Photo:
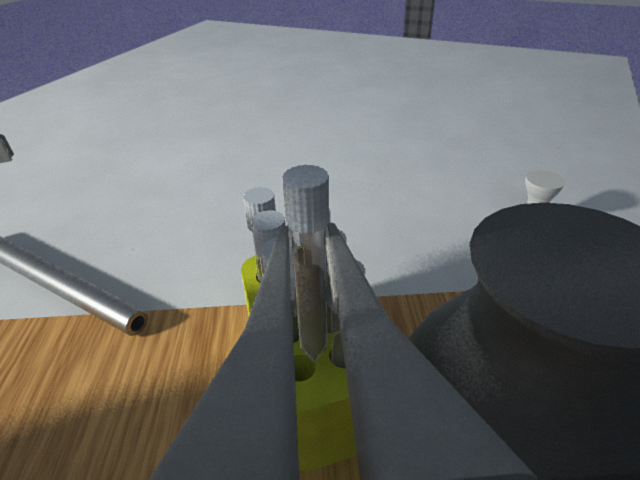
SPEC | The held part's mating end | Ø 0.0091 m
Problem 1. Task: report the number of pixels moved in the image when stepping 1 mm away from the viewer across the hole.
2.5
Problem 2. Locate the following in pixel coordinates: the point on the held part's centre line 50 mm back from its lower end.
(308, 244)
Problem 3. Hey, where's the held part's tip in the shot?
(314, 359)
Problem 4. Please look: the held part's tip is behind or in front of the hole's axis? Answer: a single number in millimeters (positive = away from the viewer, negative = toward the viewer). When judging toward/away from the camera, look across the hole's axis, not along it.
+1.5
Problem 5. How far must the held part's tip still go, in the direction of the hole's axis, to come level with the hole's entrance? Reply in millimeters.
1.9 mm
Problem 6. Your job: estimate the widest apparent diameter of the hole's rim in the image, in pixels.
32 px
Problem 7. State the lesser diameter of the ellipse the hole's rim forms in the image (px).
27 px
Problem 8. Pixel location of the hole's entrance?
(299, 367)
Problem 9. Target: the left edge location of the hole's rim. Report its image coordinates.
(283, 369)
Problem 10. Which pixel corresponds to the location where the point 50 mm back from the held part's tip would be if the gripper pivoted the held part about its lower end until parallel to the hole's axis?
(308, 244)
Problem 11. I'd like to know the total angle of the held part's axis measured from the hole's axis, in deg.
0.0 degrees
